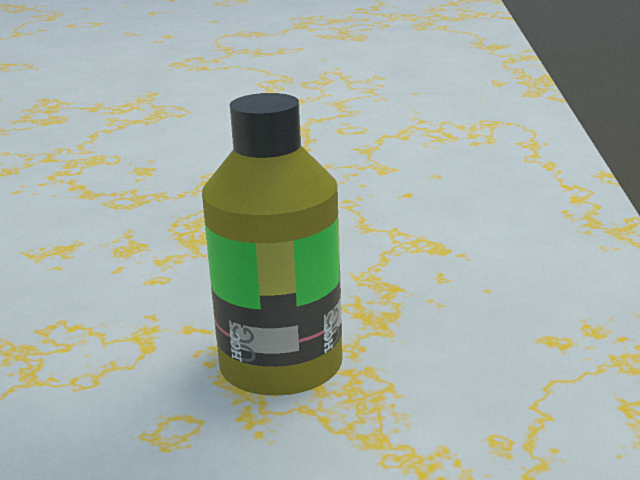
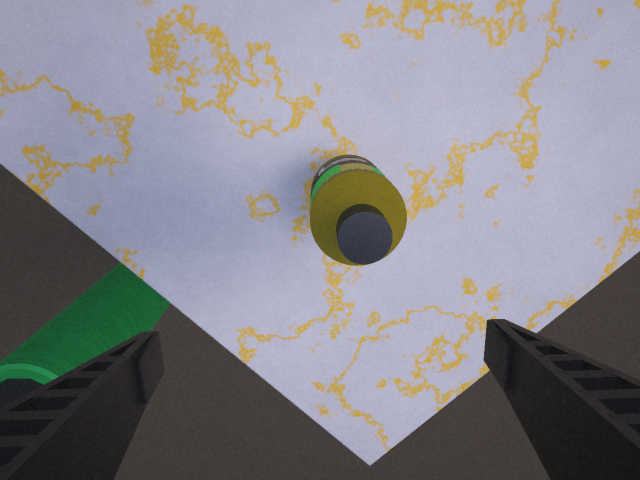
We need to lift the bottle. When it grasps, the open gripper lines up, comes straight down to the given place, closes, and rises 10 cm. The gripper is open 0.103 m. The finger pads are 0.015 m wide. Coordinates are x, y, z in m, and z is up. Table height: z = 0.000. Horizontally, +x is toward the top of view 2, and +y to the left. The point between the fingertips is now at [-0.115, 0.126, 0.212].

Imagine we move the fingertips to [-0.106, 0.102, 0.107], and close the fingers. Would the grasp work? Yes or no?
Yes

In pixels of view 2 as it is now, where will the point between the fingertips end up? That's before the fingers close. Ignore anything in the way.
[365, 229]

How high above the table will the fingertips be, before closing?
0.107 m

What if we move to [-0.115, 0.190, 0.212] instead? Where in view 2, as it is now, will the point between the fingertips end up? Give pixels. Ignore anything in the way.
[123, 347]

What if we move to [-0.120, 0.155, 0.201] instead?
[239, 343]

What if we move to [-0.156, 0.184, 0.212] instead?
[157, 451]

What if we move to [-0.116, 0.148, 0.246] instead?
[239, 421]
